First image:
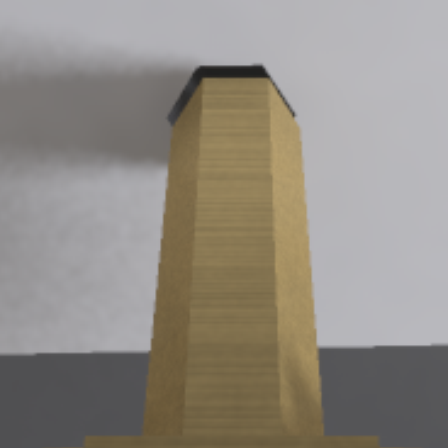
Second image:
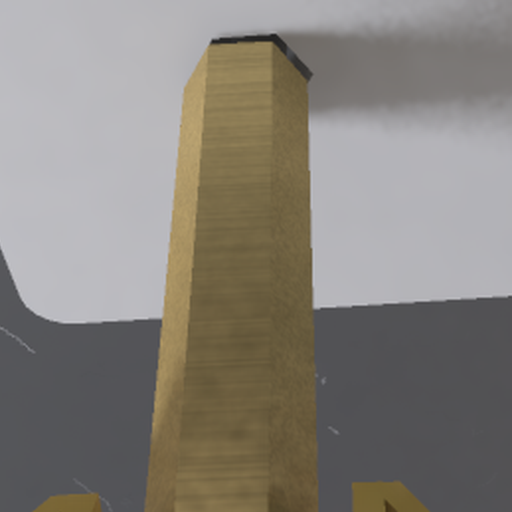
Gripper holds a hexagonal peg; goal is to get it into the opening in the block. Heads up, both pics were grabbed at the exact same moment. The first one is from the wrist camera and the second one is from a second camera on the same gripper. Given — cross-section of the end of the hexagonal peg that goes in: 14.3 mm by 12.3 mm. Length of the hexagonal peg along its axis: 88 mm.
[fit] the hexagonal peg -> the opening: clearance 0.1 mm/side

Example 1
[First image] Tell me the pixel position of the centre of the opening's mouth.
[231, 116]
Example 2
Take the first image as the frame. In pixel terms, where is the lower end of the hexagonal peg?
[236, 125]
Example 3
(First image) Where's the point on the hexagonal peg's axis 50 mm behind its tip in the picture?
[233, 436]
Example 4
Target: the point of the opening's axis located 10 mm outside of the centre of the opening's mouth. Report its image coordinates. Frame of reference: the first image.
[230, 162]
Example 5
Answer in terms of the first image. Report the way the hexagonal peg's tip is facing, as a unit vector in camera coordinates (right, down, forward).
[0.00, -0.30, 0.95]
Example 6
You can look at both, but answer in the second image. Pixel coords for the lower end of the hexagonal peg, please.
[245, 81]
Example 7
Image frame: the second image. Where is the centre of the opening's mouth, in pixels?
[250, 78]
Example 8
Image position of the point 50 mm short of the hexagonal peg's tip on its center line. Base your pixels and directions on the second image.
[232, 475]
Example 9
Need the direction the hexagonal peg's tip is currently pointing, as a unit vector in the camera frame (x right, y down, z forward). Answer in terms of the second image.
[-0.01, -0.68, 0.73]
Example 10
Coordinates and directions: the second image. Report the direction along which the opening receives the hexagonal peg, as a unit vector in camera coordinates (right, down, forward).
[-0.01, -0.68, 0.73]
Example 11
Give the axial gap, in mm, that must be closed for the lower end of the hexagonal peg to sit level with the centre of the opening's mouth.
1 mm
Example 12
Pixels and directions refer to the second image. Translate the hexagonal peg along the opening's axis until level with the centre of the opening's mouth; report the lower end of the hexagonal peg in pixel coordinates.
[245, 75]
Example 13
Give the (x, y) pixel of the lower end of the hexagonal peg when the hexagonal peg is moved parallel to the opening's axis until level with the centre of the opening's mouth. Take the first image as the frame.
[236, 121]
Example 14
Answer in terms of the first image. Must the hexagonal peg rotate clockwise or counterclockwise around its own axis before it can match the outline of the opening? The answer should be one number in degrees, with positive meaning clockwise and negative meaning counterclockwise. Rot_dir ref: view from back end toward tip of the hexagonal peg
-1.5
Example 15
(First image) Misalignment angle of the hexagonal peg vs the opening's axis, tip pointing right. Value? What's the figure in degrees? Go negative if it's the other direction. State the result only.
0.0
